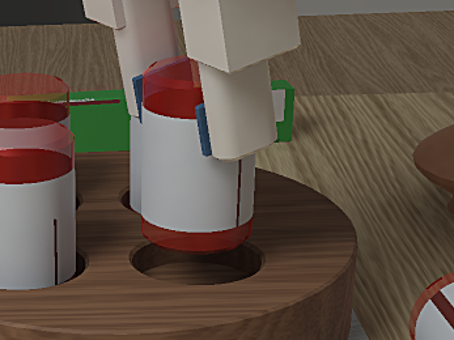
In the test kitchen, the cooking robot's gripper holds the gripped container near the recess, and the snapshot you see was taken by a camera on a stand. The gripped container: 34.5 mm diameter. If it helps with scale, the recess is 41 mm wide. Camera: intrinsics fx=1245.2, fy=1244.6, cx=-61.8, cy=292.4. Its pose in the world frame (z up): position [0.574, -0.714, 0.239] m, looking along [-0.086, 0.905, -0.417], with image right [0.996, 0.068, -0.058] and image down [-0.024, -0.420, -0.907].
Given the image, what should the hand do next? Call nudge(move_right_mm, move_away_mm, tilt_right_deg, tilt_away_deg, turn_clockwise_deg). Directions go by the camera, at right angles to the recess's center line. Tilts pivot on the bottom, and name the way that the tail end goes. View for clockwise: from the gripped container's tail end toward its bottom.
nudge(0.4, 1.6, 0, 0, 0)
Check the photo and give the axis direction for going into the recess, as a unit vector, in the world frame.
[0.00, 0.00, -1.00]
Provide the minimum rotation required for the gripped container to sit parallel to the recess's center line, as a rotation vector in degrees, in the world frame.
[0, 0, 0]
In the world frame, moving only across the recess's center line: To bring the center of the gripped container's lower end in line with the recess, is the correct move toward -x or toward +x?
+x
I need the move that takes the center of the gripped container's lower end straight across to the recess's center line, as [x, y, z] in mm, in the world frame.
[0.6, 1.5, 0.0]
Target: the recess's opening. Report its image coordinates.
(196, 257)
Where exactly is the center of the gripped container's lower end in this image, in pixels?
(195, 235)
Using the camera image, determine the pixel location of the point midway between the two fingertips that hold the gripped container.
(199, 128)
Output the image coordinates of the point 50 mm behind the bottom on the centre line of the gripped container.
(200, 82)
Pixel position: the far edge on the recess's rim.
(197, 233)
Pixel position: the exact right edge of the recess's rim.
(261, 259)
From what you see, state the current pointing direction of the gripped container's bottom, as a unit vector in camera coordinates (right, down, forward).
[0.06, 0.91, 0.42]
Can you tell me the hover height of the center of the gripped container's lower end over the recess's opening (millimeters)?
8.3 mm
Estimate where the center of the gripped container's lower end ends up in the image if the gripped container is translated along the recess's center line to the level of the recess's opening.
(195, 259)
